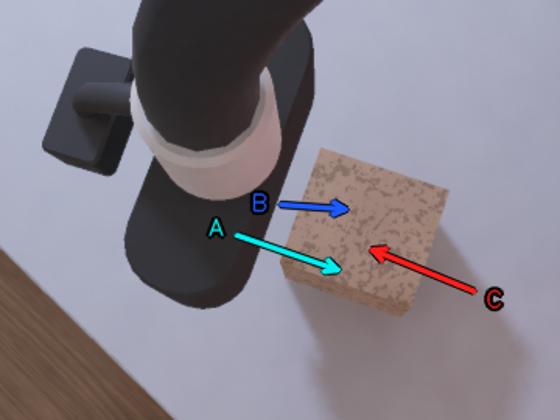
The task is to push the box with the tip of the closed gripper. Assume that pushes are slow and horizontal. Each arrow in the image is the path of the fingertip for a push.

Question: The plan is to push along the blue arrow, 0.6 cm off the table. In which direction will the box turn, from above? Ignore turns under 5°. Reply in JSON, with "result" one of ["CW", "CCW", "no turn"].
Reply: {"result": "CW"}
